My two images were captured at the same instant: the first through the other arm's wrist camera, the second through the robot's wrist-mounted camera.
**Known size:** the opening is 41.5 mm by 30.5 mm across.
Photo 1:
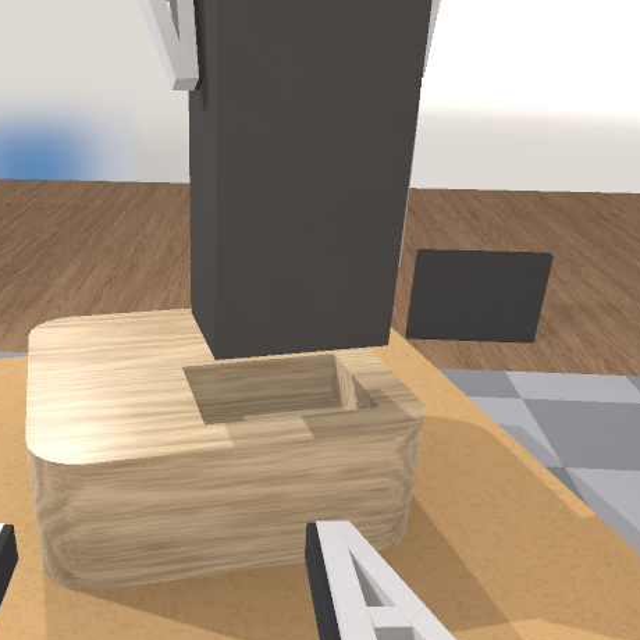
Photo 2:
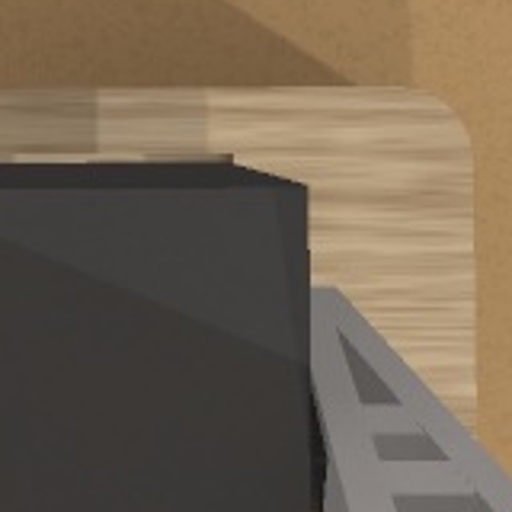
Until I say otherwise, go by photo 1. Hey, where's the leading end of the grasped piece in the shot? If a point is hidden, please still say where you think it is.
[284, 328]
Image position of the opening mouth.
[275, 385]
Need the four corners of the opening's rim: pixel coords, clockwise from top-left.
[181, 366], [334, 353], [379, 407], [204, 424]
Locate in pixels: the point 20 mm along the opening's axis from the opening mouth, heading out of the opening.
[279, 309]
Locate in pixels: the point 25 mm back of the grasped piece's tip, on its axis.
[290, 222]
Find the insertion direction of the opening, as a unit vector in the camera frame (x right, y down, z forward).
[-0.01, 0.88, 0.47]
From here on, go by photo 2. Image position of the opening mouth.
[106, 248]
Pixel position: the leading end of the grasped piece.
[92, 260]
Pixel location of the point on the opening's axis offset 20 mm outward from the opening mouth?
[101, 263]
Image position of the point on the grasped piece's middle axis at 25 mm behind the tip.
[82, 284]
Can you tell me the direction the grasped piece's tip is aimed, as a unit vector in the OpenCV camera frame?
[0.00, 0.02, 1.00]
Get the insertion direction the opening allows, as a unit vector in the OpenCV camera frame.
[0.00, 0.02, 1.00]
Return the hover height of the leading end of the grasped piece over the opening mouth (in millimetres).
15.1
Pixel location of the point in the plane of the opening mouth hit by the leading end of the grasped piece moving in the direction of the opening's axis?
[96, 248]
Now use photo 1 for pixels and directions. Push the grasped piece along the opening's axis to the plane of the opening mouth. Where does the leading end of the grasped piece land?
[281, 385]
